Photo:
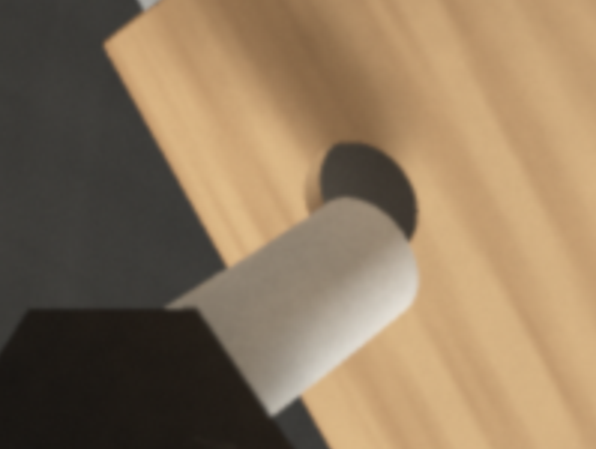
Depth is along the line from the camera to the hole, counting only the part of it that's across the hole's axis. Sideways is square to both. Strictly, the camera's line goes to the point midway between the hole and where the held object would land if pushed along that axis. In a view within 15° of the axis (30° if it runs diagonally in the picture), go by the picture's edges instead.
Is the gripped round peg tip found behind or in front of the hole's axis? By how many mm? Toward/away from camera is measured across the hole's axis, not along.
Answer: In front, 4 mm
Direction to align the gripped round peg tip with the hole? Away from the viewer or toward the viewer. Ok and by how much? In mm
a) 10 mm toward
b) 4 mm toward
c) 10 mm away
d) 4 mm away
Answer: d
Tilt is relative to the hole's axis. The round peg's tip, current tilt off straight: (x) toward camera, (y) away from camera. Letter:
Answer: x
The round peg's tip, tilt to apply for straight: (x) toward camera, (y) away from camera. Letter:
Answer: y
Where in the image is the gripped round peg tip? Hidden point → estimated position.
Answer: [363, 258]
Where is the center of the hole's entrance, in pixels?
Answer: [359, 202]
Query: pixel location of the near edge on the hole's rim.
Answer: [400, 166]
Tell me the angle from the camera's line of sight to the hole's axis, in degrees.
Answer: 35.8°
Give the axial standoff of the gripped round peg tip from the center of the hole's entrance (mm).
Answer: 11 mm
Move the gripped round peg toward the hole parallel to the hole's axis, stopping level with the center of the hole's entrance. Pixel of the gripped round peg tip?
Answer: [411, 215]
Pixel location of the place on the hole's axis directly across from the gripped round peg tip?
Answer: [308, 243]
